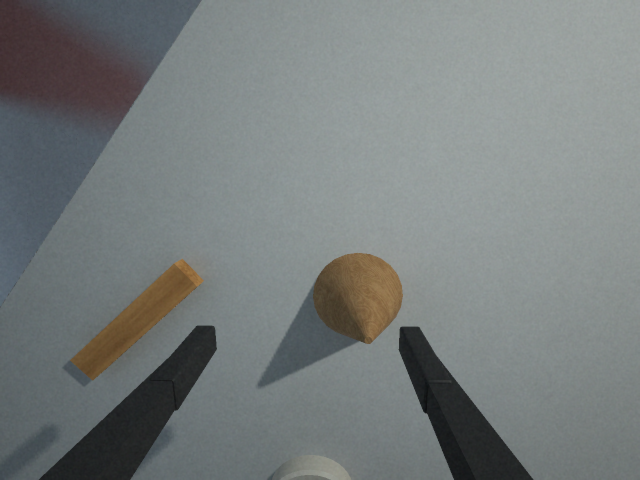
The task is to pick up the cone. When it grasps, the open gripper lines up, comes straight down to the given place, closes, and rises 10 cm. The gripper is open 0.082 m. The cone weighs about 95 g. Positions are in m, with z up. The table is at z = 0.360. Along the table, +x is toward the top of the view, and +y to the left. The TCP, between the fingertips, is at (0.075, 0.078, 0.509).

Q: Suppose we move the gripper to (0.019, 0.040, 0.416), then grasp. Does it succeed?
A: No.
